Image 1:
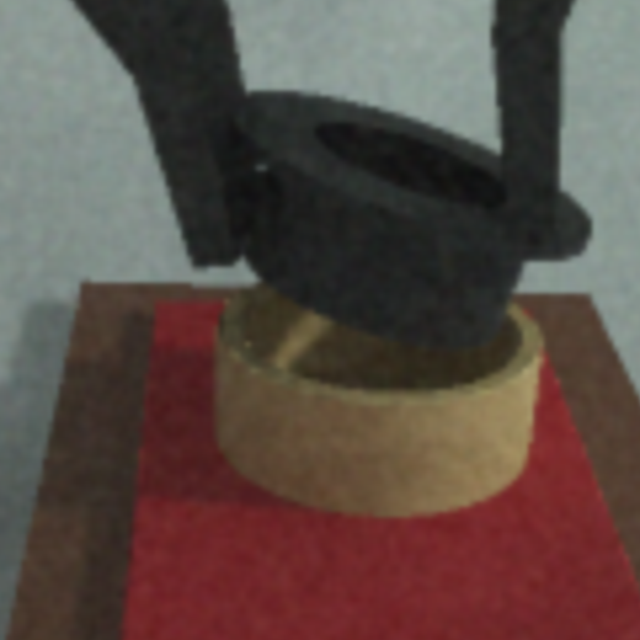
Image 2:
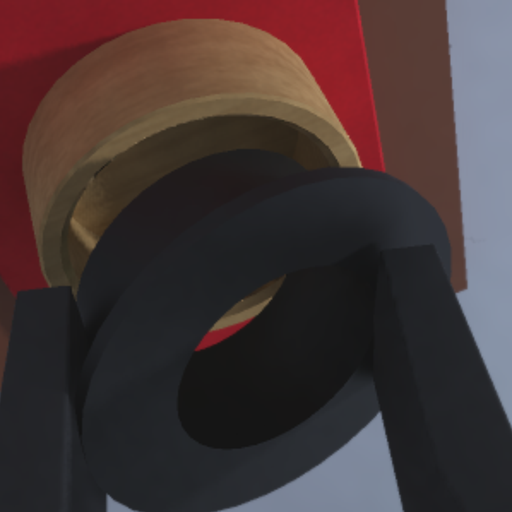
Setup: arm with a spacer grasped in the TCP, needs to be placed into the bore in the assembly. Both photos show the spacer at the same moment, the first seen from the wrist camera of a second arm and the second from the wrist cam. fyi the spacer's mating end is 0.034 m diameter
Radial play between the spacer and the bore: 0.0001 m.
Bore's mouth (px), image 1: (380, 326)
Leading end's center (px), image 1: (370, 285)
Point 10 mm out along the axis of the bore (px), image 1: (385, 252)
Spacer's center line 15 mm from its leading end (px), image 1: (410, 172)
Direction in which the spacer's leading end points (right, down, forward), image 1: [-0.30, 0.84, 0.46]
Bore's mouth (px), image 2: (206, 231)
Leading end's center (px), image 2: (208, 273)
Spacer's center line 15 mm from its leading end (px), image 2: (275, 354)
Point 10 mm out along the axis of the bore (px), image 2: (229, 291)
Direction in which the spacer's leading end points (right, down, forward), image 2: [-0.47, -0.53, 0.71]
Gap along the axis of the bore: 5.9 mm
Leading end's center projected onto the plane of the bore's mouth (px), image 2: (195, 238)
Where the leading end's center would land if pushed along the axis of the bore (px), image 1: (367, 328)
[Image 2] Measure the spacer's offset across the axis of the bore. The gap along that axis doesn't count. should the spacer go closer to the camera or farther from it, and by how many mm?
closer to the camera, 0.6 mm
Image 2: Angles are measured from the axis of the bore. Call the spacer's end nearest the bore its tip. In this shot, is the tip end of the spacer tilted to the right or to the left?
It's tilted to the left.
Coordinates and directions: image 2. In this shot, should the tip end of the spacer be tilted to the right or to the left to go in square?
It should be tilted to the right.
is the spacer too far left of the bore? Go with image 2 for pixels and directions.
yes
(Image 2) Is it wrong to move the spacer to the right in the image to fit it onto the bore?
No
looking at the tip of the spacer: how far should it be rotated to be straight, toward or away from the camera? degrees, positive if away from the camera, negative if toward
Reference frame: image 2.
-3°
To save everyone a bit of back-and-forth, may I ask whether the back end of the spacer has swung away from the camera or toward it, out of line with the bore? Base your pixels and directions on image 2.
Toward
